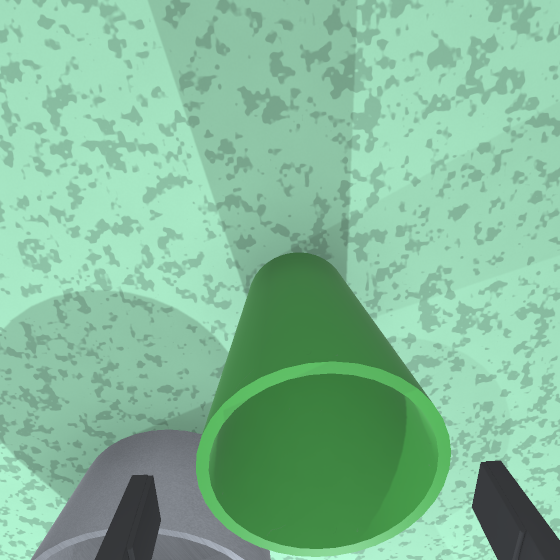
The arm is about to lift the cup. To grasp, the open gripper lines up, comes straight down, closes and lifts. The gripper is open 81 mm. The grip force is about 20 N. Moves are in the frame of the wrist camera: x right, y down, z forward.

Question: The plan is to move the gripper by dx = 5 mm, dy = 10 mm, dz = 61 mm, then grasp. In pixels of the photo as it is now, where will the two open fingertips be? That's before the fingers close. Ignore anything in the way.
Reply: (213, 446) and (420, 438)

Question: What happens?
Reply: A finger catches its edge, and pushes it aside.

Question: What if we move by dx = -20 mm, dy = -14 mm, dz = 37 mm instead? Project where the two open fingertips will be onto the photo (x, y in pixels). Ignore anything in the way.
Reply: (127, 402) and (368, 394)

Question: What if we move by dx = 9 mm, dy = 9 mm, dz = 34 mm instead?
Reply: (214, 474) and (459, 464)

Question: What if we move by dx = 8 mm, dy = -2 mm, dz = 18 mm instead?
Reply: (202, 460) and (476, 449)

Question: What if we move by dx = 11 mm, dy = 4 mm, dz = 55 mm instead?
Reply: (227, 435) and (441, 427)

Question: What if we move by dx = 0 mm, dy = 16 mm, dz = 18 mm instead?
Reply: (174, 520) and (449, 509)

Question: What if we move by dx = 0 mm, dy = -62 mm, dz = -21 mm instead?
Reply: (129, 247) and (520, 235)

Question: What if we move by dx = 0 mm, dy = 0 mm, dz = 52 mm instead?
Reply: (196, 429) and (414, 421)
